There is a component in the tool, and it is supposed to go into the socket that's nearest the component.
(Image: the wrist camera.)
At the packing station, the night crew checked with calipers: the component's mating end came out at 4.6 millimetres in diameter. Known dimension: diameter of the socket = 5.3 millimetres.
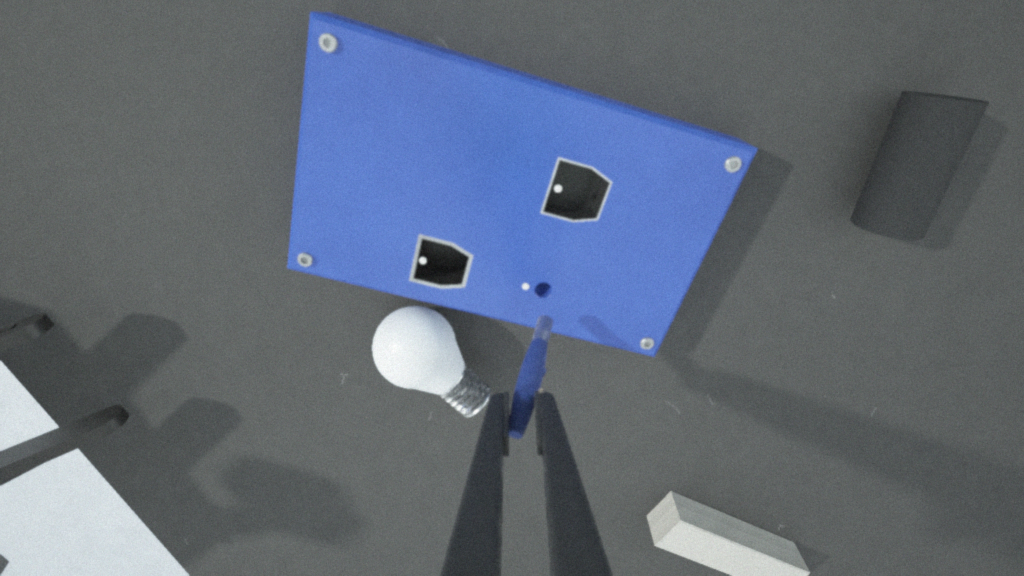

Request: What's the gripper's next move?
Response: Tilt the component's rear end 17° right and 19° closer to the camera, pivoting on its tip. Move the component 0.0037 m closer to the camera. Then slide it straight in.
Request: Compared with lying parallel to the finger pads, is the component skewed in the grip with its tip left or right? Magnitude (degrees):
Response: 15° right
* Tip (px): [545, 319]
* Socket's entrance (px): [543, 290]
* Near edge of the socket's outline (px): [542, 282]
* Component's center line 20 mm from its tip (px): [530, 377]
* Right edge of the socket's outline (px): [551, 289]
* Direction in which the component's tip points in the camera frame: [0.24, -0.72, 0.65]
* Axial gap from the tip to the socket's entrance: 0.0114 m
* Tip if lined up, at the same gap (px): [545, 308]
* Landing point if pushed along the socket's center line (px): [543, 300]
